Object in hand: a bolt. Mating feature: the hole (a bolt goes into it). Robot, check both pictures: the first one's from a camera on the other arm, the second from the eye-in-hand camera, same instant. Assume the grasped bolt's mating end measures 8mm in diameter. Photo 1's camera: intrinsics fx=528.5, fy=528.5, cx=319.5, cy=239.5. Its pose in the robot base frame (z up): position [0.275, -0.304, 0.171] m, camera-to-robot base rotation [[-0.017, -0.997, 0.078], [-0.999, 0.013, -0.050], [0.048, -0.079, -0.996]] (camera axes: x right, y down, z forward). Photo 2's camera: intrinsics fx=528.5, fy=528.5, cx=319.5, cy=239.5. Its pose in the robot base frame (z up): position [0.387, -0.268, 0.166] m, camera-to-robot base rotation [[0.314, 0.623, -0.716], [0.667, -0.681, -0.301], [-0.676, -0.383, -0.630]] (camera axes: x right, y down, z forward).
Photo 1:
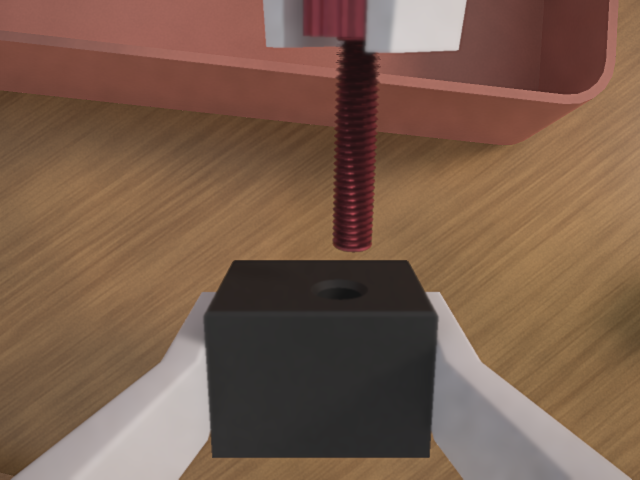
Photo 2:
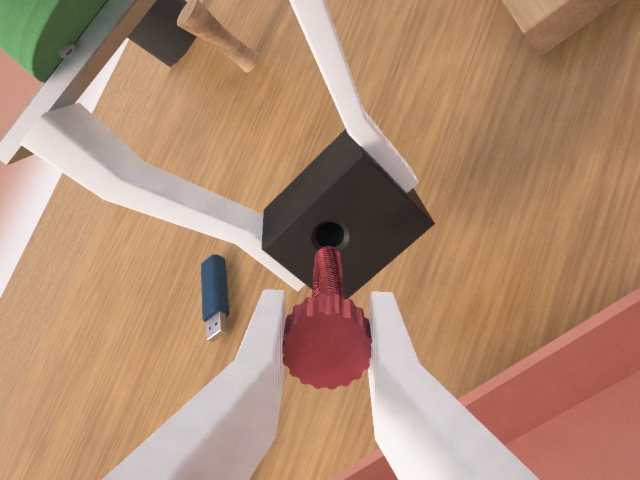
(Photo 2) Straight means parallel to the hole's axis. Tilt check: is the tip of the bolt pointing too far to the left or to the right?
right

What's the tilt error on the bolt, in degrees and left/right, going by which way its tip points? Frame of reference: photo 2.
4.3° right

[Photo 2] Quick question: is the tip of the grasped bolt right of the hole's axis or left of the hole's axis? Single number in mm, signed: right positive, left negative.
-2

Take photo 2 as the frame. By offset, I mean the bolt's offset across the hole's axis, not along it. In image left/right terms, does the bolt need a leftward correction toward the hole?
No

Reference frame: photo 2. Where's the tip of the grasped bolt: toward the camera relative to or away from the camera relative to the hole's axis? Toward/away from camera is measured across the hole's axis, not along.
away

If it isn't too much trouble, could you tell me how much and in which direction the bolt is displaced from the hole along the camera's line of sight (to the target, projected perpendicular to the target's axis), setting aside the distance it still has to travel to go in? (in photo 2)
2 mm away from the camera

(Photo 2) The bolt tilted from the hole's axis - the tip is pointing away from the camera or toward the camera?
away

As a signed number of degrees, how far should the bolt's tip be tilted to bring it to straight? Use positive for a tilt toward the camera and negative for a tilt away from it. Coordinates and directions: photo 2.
+5.3°
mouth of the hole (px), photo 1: [339, 289]
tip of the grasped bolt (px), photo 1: [352, 245]
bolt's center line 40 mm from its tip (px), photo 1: [359, 26]
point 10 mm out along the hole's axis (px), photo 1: [339, 241]
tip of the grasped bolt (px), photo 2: [328, 258]
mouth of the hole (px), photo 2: [330, 237]
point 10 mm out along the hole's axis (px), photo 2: [333, 253]
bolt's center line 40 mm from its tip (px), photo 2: [327, 335]
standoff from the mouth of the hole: 9 mm
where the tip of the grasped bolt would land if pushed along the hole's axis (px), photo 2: [325, 243]
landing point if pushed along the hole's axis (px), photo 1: [351, 288]

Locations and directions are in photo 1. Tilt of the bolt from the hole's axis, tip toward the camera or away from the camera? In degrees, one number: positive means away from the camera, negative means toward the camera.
6.8

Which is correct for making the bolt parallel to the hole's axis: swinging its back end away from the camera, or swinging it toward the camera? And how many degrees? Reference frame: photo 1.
away, 6.8°

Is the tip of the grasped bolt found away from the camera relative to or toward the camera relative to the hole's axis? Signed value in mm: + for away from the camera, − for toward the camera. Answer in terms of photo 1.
1

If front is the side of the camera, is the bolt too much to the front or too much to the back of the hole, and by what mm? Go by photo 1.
Too much to the back, 1 mm.
